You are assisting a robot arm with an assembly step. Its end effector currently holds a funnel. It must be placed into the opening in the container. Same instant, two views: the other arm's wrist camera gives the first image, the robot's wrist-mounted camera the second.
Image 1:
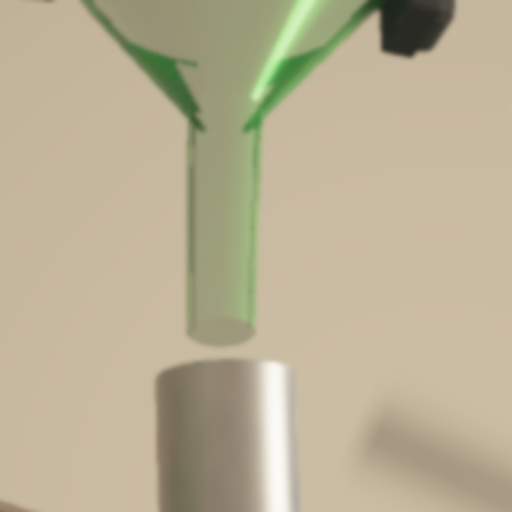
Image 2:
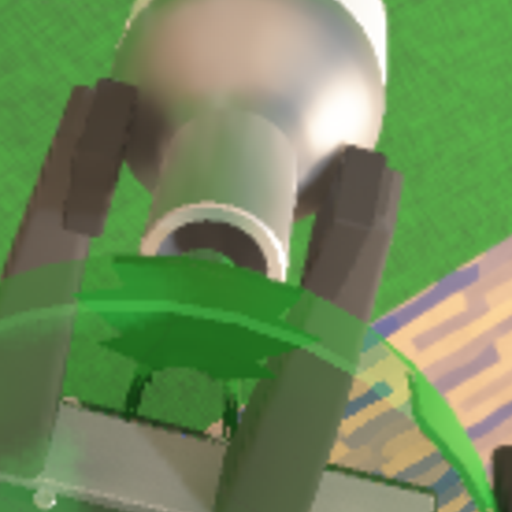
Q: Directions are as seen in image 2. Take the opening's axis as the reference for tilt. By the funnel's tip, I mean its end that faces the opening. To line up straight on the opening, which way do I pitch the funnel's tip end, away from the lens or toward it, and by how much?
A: Toward the lens, 12°

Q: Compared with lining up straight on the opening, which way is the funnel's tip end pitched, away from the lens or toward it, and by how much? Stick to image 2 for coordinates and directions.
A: Away from the lens, 12°

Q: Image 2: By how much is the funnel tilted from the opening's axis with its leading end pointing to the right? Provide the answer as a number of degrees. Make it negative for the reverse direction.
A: 0
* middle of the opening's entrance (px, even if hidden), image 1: (225, 373)
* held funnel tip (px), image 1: (220, 332)
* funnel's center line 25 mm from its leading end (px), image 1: (223, 187)
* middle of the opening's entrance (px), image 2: (210, 270)
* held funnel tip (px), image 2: (203, 284)
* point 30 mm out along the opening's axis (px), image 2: (185, 404)
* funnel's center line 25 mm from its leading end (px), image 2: (189, 360)
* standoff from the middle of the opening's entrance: 6.4 mm
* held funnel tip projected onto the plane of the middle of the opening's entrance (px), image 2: (208, 259)
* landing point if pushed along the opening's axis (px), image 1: (221, 376)

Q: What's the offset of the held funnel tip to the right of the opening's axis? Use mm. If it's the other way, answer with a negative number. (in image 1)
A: -0.5

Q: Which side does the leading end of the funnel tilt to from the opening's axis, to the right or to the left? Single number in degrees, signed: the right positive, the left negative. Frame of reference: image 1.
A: -1

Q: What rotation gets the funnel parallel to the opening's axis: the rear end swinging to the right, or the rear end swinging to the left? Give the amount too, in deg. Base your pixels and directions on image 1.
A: left, 1°
